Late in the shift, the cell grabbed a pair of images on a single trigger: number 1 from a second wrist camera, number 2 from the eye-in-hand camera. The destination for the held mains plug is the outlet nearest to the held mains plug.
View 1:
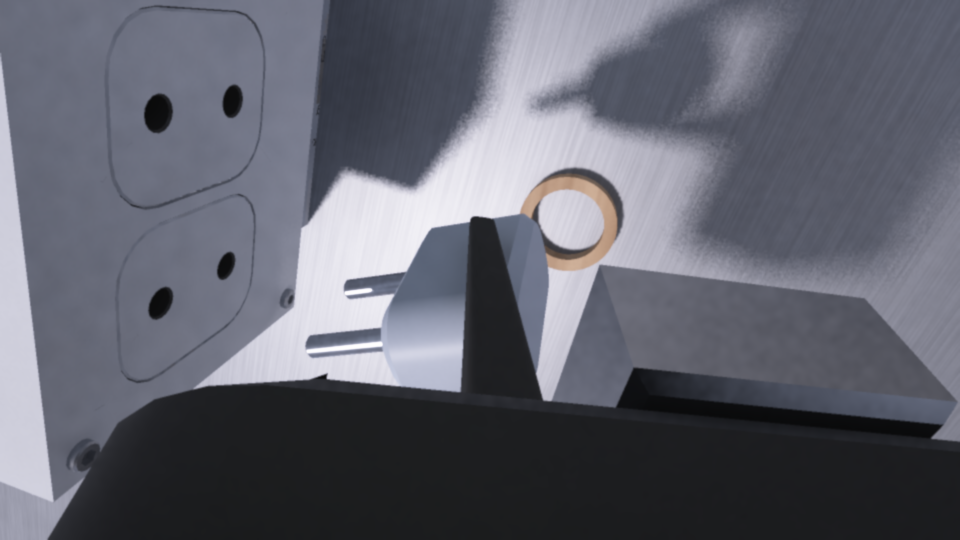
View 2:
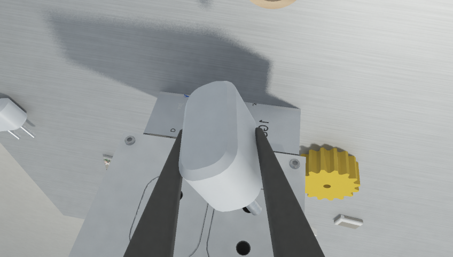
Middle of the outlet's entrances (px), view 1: (196, 283)
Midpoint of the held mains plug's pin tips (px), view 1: (330, 316)
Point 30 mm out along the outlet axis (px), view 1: (337, 328)
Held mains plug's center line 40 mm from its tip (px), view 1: (524, 293)
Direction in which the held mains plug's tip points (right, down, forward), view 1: [-0.95, 0.13, 0.28]
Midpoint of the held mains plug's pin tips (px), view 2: (255, 188)
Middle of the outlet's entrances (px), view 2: (246, 226)
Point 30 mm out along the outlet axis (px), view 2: (250, 196)
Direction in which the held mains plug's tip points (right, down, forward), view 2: [0.42, 0.61, 0.67]
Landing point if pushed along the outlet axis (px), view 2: (251, 215)
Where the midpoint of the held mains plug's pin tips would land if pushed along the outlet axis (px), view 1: (214, 279)

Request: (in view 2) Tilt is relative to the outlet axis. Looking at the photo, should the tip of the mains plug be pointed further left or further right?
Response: It should be pointed further left.

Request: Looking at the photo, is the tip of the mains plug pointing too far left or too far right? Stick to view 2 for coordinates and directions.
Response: It's pointing too far right.

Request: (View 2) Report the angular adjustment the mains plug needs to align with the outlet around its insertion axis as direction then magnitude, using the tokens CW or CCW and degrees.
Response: CW 11

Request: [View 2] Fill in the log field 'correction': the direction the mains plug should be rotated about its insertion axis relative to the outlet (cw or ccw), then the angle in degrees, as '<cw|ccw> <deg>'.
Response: cw 11

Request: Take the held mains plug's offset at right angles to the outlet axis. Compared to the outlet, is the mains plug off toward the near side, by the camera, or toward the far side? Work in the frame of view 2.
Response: Toward the far side, 6 mm.

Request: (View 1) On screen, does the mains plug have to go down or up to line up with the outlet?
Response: Down

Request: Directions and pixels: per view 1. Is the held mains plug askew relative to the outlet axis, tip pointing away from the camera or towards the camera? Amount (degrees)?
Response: Away, 14°

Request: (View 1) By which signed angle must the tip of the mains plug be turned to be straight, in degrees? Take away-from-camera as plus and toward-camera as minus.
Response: -14°
